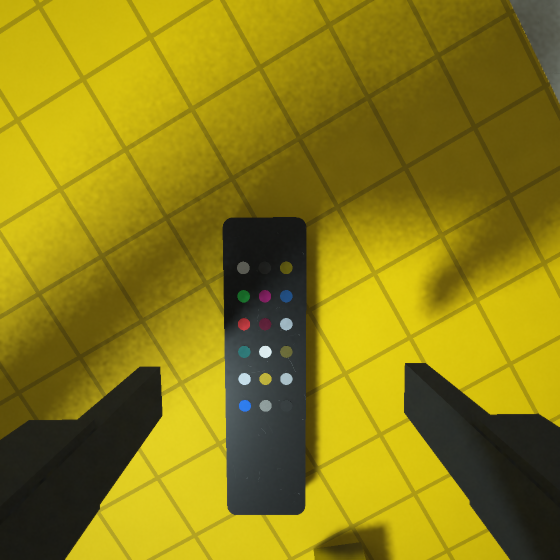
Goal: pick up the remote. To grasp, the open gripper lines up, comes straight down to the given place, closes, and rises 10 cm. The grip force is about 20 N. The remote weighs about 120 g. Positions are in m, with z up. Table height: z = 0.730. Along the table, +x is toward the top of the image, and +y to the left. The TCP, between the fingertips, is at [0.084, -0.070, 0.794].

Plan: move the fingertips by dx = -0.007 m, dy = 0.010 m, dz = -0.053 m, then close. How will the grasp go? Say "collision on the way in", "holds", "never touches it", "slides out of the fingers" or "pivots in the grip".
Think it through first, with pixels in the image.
Open fingertips: [174, 366] and [356, 363]
Their height above the table: 0.012 m
Way in: clear.
The fingers overlap it by 0.007 m from their tips.
Width at the pads: 0.046 m
Once gripped, the pads press on it head-on.
Weight: about 120 g
Center of mass: [266, 366], 0.002 m horizontally from the middle of where it's gripped
The pads can hold that.
Answer: holds
